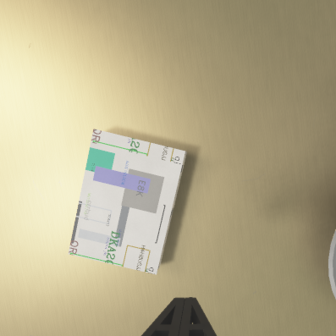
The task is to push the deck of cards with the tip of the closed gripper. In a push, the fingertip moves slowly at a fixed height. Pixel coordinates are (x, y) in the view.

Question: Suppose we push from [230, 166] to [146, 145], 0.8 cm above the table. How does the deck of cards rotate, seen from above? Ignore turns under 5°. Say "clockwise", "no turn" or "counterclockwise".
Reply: counterclockwise
